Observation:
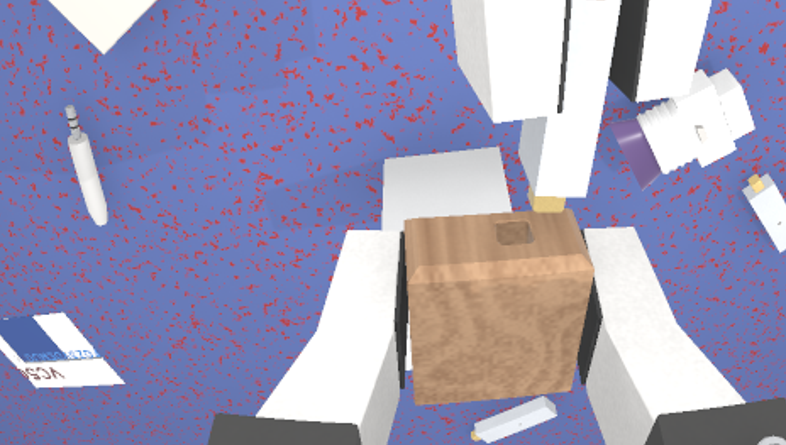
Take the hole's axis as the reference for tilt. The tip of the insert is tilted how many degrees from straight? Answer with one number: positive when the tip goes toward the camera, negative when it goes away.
+8°

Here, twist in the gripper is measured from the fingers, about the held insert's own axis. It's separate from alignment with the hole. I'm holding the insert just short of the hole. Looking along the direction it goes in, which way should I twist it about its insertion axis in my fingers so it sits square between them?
Counterclockwise

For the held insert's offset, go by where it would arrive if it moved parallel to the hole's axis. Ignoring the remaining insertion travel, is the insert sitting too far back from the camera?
Yes.

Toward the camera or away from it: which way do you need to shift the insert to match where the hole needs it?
Toward

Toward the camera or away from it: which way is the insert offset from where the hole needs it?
Away

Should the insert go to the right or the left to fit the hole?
It should go to the left.

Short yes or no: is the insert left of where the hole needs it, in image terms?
No

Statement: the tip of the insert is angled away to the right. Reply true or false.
false
